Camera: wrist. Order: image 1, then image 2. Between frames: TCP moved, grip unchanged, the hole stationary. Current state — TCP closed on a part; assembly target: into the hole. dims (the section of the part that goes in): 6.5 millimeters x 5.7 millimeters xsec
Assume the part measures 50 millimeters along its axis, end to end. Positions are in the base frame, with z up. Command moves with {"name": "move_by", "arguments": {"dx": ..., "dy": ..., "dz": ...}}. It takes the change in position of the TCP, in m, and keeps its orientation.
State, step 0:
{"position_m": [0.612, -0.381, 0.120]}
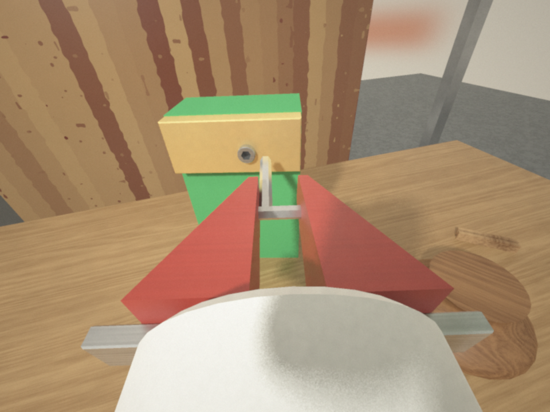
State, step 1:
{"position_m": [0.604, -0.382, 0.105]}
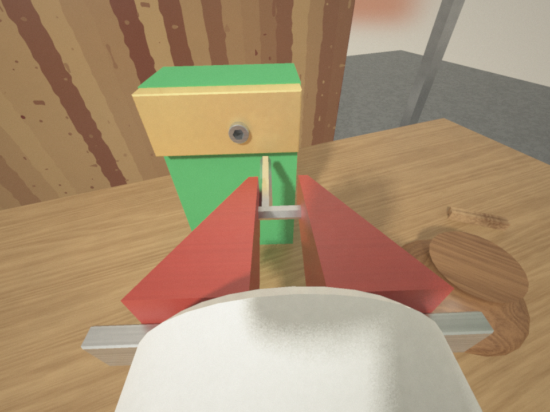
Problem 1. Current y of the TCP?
-0.382 m
